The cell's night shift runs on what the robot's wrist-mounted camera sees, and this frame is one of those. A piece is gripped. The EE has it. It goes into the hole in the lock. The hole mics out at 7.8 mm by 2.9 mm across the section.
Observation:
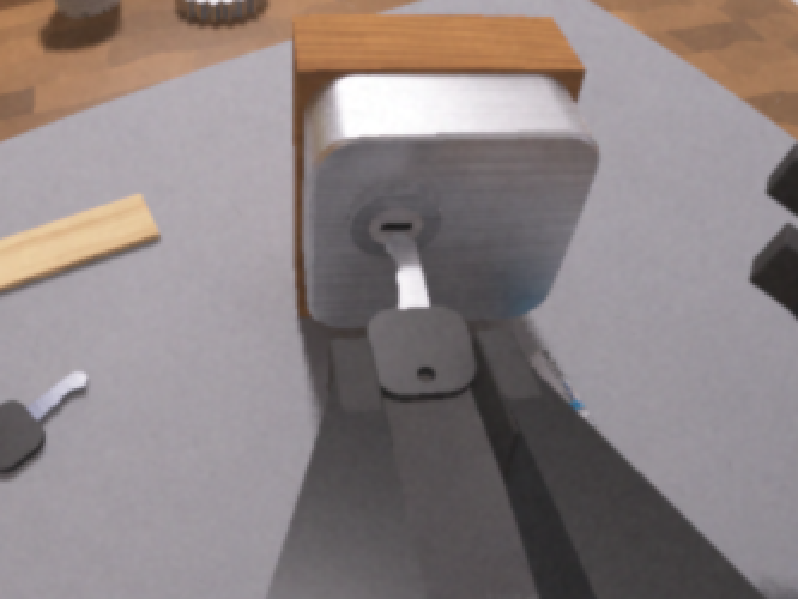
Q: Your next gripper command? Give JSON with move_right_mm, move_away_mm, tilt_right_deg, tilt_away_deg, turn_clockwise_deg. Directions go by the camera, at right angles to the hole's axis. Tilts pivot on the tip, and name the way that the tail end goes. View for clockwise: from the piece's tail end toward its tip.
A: {"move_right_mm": 0.0, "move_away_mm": 0.0, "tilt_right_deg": 0, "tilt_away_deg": 0, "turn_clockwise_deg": 0}

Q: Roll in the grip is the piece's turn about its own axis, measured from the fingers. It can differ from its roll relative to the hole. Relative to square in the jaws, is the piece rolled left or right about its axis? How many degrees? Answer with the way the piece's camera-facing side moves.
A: Hard to tell from this view: somewhere between 11.0° left and 18.0° right. I'd look again from closer, or from another side.
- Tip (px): (398, 236)
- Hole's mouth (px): (396, 226)
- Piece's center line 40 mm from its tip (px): (424, 378)
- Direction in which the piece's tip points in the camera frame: [-0.04, -0.70, 0.71]
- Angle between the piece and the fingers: 18.4°
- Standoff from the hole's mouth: 3 mm
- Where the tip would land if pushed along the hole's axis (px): (396, 226)
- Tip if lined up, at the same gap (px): (398, 236)
